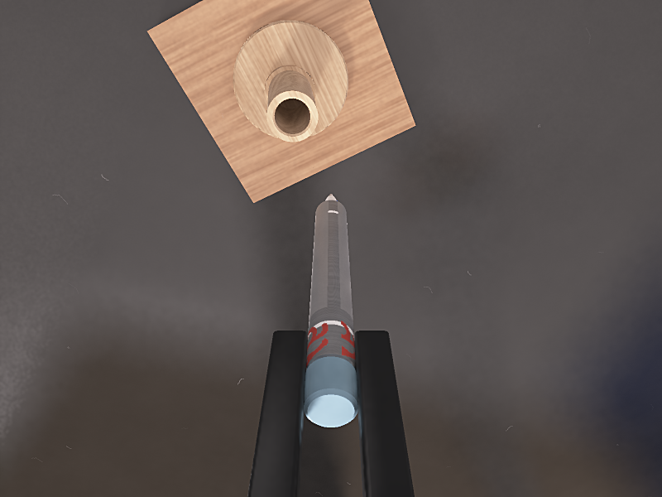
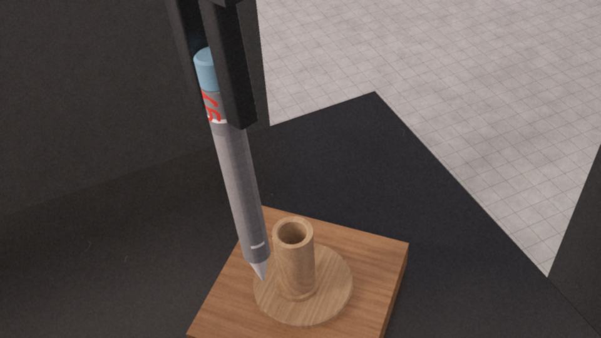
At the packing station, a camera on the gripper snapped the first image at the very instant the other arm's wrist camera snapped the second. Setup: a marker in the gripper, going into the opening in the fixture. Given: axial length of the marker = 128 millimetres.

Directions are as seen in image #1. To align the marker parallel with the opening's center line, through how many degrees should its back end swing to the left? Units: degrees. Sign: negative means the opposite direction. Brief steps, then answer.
Leading end at [330, 195]
50 mm back along its center line: [330, 248]
If it were straight, that would be at [343, 249]
The difference has a component of 12.2 px to the left
At about 2.62 px/mm, that's 12.2 / 2.62 = 4.7 mm
Its back end leans asin(4.7 / 50) = 5° that way, so its leading end points to the right
Answer: -5
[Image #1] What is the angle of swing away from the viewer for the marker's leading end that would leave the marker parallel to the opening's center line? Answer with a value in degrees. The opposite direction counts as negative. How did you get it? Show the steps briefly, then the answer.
Leading end at [330, 195]
50 mm back along its center line: [330, 248]
If it were straight, that would be at [343, 249]
The difference has a component of 3.0 px toward the viewer
At about 2.24 px/mm, that's 3.0 / 2.24 = 1.3 mm
Its back end leans asin(1.3 / 50) = 1° that way, so its leading end points away from the viewer
Answer: -1
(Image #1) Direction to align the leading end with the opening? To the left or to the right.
Left
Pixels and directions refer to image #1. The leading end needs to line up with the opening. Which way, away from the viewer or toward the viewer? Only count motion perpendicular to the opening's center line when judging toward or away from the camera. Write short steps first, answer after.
Image #1: leading end at [330, 195], opening at [292, 117]
Image #2: leading end at [263, 280], opening at [292, 231]
Let g be the gap along the axis, d the offset away from image #1's camera, and s the offset to the right in image #1
s ≈ 10.9 mm
In image #1 it looks 36.7 mm out along the axis: 0.27 g + 0.96 d - 0.09 s = 36.7
In image #2 it looks -22.4 mm out along the axis: 0.64 g - 0.58 d - 0.52 s = -22.4
Solving: g = 7.5 mm, d = 37.1 mm
Answer: Toward
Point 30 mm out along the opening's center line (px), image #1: [294, 138]
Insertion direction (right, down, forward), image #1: [-0.10, -0.51, 0.86]
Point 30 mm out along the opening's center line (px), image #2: [288, 194]
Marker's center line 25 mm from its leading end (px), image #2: [255, 246]
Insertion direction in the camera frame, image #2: [0.05, 0.71, 0.70]
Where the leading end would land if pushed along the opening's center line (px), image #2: [264, 288]
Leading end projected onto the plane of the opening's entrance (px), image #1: [329, 188]
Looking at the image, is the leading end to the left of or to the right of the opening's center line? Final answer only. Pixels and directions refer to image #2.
Left
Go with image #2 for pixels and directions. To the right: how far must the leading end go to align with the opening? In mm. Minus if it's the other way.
18.2
